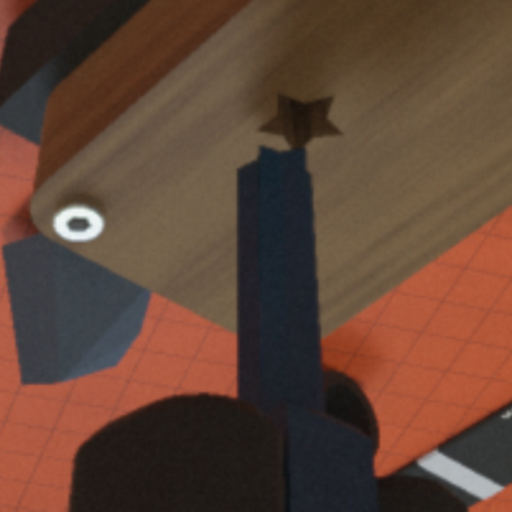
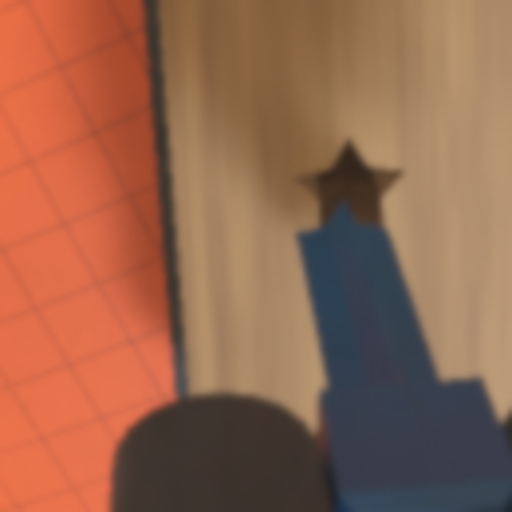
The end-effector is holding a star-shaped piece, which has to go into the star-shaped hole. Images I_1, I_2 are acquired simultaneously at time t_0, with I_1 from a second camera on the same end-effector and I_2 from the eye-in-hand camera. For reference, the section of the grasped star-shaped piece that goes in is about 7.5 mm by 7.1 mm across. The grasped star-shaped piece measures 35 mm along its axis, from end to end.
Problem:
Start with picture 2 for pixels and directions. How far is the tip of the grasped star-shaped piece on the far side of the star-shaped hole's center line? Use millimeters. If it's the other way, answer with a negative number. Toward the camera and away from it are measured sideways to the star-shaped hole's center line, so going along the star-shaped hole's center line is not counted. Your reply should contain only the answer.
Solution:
3

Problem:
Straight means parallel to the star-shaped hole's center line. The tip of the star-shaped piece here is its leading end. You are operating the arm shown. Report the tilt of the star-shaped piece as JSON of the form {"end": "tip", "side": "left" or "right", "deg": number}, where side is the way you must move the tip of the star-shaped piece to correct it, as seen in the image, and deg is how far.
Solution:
{"end": "tip", "side": "right", "deg": 3.9}

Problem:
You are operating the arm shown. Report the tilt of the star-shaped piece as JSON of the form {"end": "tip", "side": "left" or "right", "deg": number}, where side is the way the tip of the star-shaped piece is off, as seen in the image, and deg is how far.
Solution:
{"end": "tip", "side": "left", "deg": 3.9}

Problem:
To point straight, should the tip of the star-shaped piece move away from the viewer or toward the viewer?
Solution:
away

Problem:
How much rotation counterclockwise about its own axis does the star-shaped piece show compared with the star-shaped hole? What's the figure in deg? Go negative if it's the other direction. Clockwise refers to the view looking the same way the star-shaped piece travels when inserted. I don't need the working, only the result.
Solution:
-3.1

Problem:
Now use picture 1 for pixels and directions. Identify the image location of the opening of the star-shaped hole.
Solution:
(301, 122)

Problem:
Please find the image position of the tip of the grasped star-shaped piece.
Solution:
(276, 160)

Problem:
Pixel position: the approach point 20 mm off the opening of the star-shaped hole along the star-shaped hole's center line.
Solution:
(319, 304)

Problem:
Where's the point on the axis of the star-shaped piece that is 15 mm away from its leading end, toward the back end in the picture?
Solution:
(281, 315)

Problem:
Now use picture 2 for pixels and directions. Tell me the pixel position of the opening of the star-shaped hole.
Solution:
(350, 191)

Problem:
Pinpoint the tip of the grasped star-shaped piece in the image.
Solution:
(340, 240)

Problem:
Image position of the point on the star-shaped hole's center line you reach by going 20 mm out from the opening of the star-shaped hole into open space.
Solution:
(369, 301)

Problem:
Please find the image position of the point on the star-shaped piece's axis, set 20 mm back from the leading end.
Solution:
(382, 395)

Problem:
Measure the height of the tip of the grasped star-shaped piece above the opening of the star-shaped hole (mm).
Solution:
4

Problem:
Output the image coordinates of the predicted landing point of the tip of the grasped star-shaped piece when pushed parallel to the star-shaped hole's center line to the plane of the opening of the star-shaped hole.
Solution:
(338, 222)

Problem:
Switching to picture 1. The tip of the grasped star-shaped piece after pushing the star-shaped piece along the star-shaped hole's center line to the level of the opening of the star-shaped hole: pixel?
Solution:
(274, 132)

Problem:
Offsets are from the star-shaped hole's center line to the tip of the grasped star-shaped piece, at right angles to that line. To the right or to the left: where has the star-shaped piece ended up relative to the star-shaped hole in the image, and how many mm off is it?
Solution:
To the left, 3 mm
